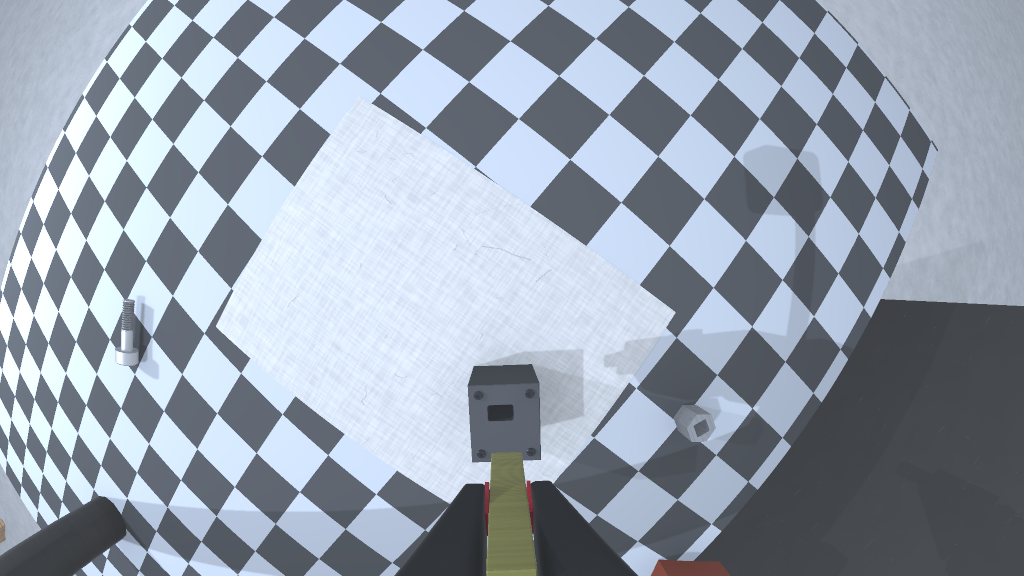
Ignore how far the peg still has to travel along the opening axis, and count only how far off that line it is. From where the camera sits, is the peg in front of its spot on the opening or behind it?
behind
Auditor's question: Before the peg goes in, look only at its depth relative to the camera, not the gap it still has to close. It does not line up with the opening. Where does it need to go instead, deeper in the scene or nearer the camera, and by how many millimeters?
Nearer the camera, 2.2 mm
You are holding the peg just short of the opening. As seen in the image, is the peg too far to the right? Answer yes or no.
Yes
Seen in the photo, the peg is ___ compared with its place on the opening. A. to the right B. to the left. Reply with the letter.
A
